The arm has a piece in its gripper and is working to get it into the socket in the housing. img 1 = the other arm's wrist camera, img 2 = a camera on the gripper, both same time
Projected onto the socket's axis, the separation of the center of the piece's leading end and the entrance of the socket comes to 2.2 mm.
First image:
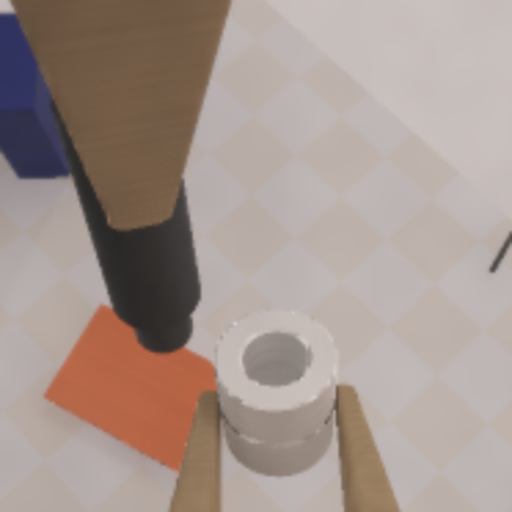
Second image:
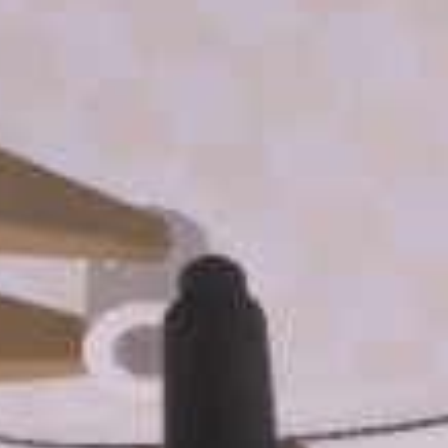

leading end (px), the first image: (164, 331)
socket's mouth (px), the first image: (275, 356)
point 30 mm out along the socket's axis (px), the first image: (269, 221)
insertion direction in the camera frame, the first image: [0.05, 0.60, 0.80]
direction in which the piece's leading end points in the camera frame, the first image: [0.05, 0.60, 0.80]
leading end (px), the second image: (212, 280)
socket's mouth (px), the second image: (149, 354)
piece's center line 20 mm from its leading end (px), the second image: (217, 385)
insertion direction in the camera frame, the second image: [-0.03, -0.71, 0.70]
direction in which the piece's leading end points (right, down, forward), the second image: [-0.03, -0.71, 0.70]
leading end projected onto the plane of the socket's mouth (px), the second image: (211, 269)
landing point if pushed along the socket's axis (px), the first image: (166, 339)
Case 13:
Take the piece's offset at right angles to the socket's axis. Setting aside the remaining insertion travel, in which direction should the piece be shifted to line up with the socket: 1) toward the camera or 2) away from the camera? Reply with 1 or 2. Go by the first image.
1
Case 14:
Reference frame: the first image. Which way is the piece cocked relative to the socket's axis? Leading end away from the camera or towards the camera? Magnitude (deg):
0°
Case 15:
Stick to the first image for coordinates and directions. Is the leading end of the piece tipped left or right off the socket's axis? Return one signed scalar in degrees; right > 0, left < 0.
0
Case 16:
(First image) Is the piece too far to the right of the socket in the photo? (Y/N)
N
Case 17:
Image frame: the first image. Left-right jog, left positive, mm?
-17.0 mm
